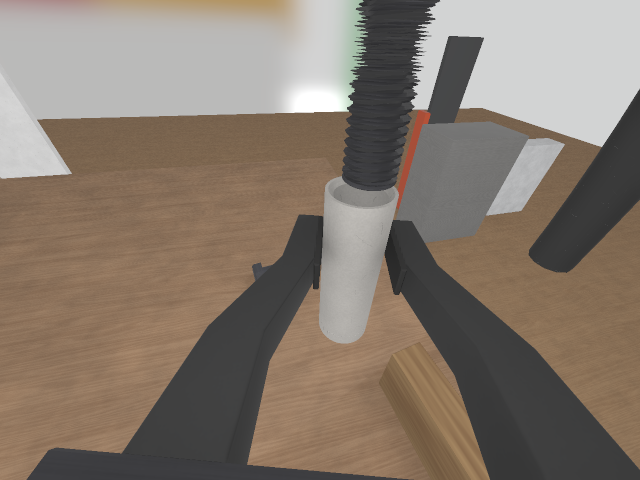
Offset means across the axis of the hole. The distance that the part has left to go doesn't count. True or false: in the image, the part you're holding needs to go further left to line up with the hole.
True
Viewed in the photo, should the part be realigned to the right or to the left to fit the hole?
Left
